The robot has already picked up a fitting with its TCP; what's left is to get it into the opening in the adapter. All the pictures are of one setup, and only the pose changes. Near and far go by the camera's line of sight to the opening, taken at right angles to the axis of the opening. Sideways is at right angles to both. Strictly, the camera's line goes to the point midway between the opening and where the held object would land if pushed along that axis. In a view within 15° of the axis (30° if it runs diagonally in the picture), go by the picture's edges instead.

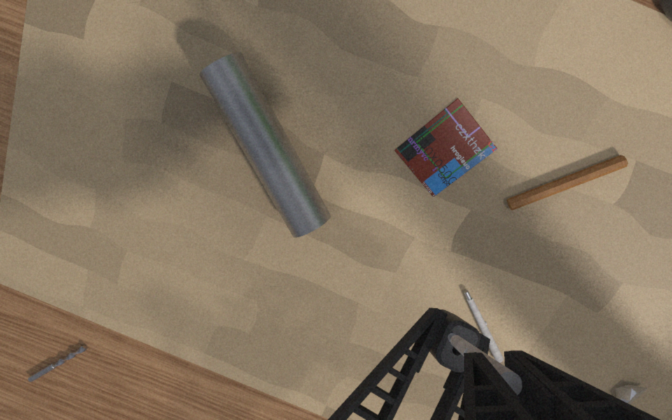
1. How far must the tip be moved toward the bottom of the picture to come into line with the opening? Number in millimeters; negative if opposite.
+5.4
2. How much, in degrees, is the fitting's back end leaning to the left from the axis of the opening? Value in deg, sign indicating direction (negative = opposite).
+3
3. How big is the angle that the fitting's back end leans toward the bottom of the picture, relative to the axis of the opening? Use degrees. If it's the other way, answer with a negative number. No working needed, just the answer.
-3
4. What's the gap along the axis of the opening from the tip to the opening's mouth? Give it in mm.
1.0 mm

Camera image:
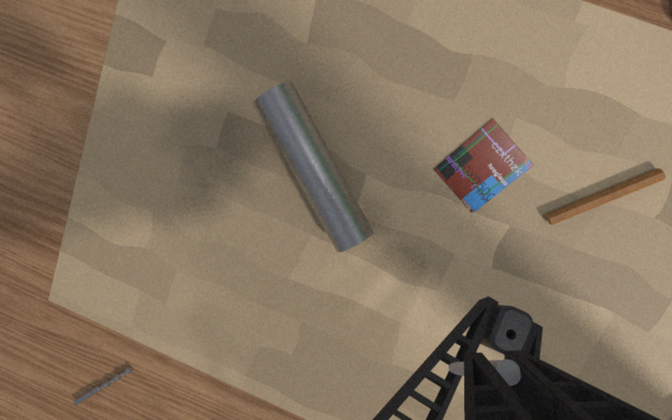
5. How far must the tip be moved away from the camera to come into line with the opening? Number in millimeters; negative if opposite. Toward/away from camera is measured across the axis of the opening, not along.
+18.6
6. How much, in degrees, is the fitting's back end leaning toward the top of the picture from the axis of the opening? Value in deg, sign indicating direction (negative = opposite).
+8
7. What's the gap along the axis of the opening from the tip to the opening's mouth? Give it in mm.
6.3 mm

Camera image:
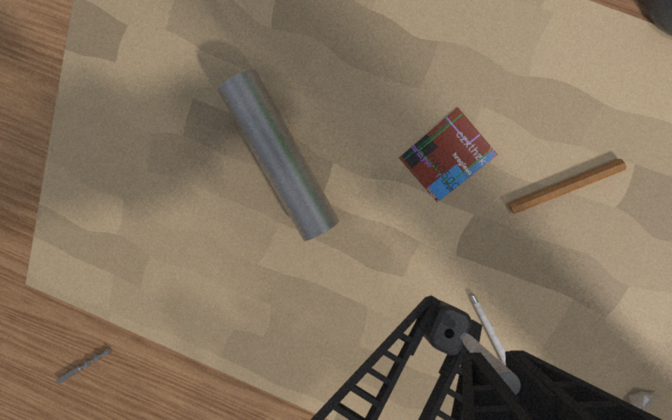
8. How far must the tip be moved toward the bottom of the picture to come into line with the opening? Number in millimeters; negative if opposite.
+0.5
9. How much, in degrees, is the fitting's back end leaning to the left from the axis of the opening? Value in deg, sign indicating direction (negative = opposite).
+5
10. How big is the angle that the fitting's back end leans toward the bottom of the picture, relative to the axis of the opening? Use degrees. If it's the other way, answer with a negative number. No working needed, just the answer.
0
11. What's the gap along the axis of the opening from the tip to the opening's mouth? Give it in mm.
11.5 mm

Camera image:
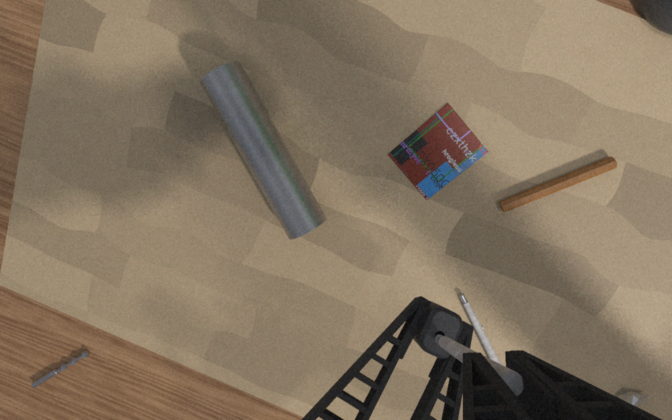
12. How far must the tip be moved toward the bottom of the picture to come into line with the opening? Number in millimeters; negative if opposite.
-0.6
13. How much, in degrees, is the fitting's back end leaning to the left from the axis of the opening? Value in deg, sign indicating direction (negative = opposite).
-4
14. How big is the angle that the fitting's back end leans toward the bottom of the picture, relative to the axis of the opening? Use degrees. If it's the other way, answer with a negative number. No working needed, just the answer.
-1
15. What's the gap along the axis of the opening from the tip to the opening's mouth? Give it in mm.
3.7 mm

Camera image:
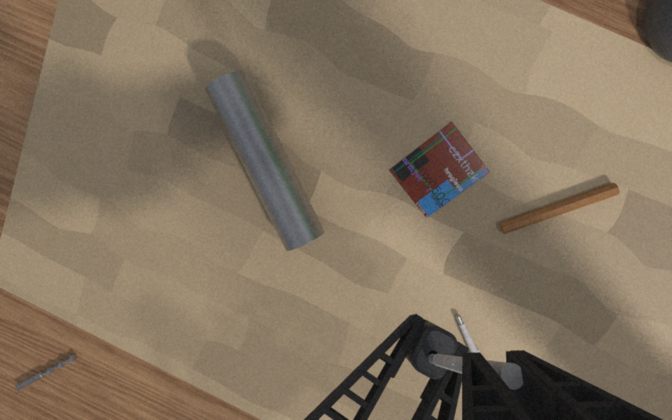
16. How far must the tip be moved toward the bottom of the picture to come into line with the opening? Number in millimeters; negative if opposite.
-1.1
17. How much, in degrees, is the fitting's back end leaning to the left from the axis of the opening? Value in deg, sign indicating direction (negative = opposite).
-7
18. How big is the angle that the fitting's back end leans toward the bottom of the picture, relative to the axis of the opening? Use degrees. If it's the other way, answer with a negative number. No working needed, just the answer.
-7
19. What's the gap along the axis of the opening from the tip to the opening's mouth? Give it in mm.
0.5 mm

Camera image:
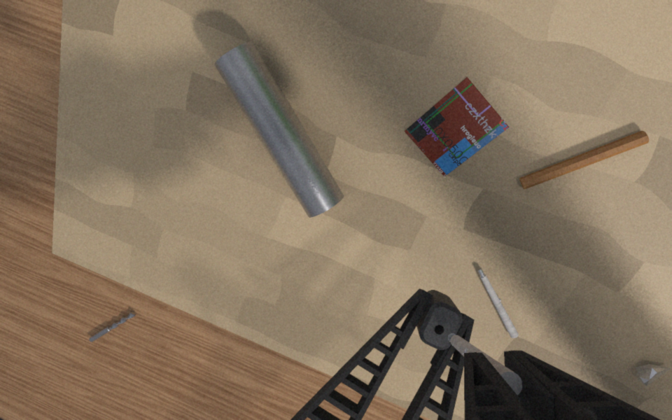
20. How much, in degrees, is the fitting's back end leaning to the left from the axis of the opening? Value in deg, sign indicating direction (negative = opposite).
-7
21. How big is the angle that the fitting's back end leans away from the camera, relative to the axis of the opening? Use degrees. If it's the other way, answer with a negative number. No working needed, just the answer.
-5
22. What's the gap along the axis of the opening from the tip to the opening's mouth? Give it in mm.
11.5 mm

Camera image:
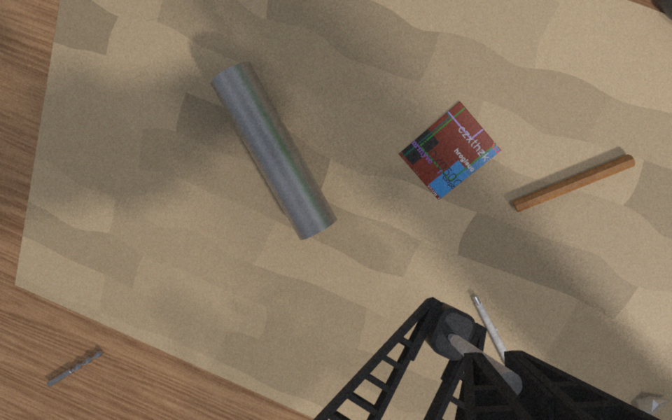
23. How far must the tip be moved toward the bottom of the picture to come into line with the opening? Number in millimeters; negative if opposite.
0.0
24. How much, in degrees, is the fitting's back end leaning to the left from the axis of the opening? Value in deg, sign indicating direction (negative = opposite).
0
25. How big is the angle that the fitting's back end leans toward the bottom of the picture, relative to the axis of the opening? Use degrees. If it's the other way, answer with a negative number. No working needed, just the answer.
0
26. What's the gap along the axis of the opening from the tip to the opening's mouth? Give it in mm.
0.1 mm

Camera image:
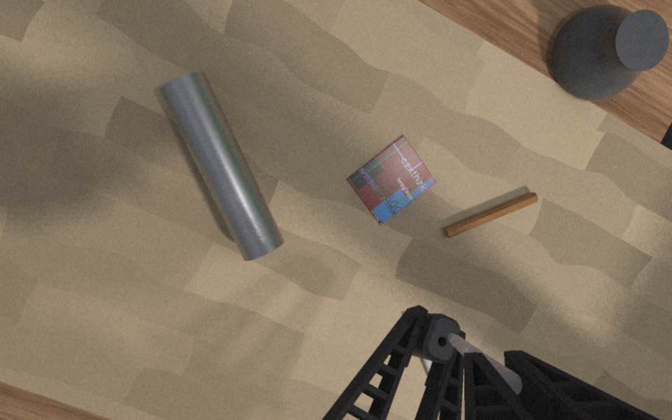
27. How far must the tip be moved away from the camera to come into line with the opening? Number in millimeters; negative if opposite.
+2.1
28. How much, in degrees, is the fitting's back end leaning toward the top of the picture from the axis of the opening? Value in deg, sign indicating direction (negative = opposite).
-9
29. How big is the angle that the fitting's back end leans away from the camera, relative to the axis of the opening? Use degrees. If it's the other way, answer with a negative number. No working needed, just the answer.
-16
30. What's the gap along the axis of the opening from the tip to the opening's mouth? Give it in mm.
11.6 mm
